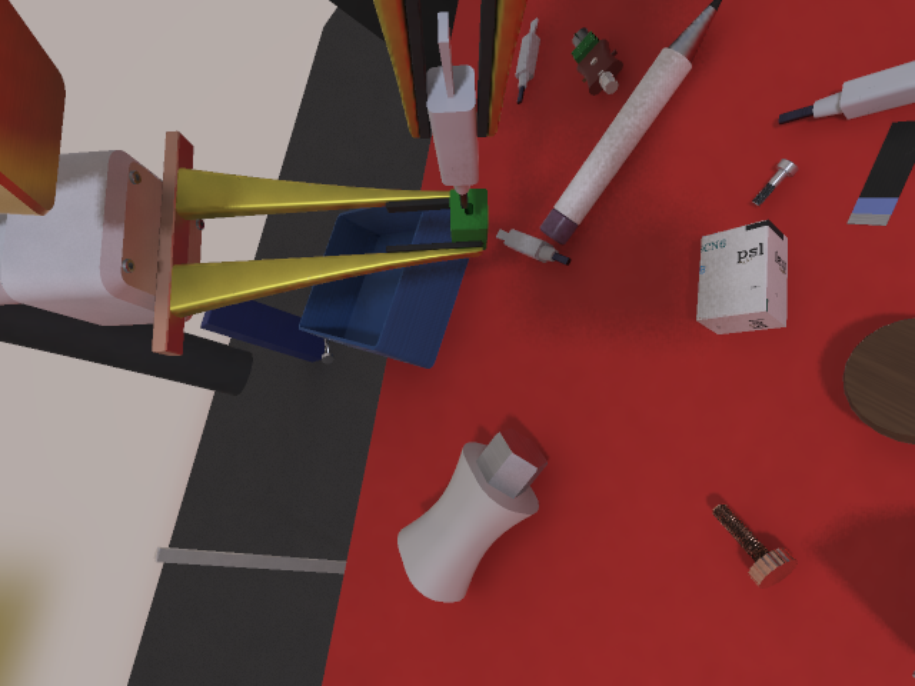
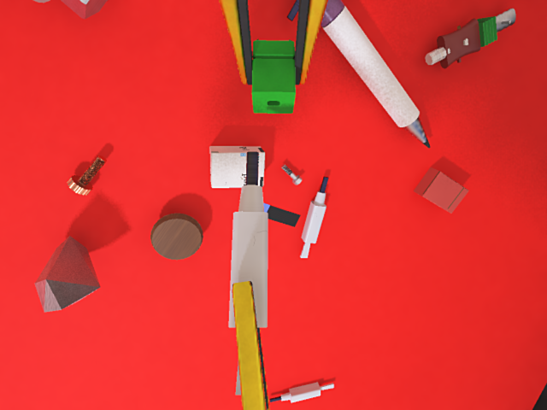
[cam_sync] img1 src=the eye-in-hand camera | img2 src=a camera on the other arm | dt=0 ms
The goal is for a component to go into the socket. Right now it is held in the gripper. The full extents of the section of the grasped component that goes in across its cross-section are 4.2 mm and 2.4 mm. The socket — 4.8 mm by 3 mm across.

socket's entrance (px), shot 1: (469, 208)
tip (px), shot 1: (464, 202)
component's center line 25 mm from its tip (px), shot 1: (459, 163)
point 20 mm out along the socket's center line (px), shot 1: (468, 183)
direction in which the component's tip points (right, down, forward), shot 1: [0.07, 0.17, 0.98]
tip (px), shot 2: (252, 153)
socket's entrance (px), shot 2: (273, 103)
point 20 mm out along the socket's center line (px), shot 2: (273, 152)
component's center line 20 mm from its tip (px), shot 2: (251, 207)
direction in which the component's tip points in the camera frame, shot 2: [0.00, -0.95, 0.31]
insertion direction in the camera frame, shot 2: [0.00, -0.96, 0.27]
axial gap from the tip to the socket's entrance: 21.1 mm
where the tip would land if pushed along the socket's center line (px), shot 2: (253, 100)
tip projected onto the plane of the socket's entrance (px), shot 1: (465, 228)
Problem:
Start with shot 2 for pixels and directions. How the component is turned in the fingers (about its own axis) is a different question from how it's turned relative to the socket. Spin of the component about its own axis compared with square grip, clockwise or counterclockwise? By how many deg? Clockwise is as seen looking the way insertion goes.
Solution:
Hard to tell from this view: somewhere between 24° clockwise and 6° counterclockwise. I'd look again from closer, or from another side.
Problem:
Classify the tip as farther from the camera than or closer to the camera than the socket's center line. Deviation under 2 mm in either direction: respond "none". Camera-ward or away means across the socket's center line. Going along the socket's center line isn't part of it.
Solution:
none
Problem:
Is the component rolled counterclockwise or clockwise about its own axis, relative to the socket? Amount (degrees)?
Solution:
Can't tell exactly from this view: probably between 10° clockwise and 19° counterclockwise. A closer look or another angle would help.
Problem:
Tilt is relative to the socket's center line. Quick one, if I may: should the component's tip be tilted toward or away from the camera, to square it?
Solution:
Toward
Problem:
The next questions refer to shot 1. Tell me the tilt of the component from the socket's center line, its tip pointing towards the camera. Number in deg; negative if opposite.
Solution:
0
